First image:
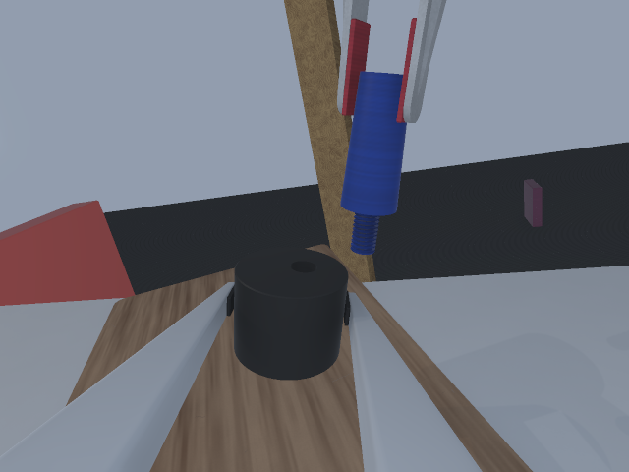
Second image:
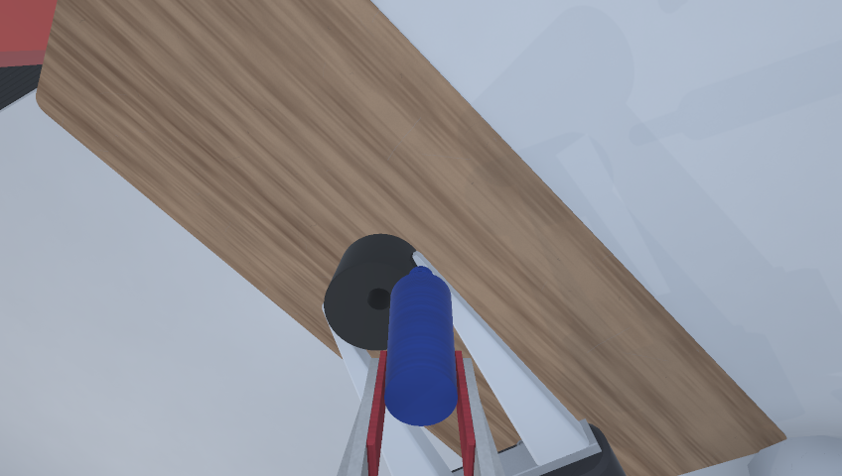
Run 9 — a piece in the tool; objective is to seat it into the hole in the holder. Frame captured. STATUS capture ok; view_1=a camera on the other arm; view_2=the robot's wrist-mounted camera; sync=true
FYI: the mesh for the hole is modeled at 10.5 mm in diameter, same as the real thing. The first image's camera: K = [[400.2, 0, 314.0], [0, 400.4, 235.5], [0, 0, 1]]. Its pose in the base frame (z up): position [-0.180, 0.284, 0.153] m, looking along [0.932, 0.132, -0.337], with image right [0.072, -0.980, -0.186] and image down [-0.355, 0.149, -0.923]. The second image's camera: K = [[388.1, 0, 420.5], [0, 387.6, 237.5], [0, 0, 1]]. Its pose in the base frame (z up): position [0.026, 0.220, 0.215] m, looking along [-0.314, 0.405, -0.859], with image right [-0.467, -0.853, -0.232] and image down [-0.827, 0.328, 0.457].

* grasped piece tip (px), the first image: (362, 250)
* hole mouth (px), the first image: (303, 266)
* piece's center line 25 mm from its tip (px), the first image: (370, 188)
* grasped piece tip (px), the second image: (420, 276)
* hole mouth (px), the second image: (379, 299)
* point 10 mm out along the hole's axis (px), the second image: (376, 311)
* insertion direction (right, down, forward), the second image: [0.00, -0.36, 0.93]
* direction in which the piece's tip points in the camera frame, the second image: [0.00, -0.36, 0.93]
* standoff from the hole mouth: 8 mm
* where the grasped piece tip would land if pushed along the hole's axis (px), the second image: (420, 268)
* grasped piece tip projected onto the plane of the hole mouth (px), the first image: (360, 267)

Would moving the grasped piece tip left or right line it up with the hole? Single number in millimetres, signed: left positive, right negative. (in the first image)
22

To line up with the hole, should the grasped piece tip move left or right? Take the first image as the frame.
left

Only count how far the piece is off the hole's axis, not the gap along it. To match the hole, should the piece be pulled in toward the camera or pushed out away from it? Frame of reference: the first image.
Pulled in

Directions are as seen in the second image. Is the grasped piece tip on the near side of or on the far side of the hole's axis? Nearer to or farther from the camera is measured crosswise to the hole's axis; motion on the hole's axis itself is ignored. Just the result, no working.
near side
